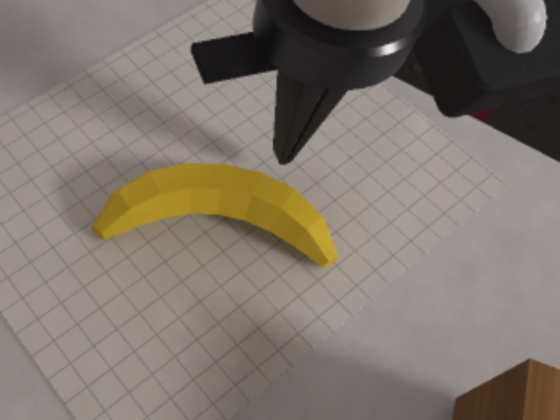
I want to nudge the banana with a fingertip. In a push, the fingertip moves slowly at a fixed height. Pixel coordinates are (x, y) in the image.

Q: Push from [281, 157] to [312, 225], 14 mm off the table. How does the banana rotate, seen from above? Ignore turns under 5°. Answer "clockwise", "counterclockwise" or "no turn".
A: clockwise
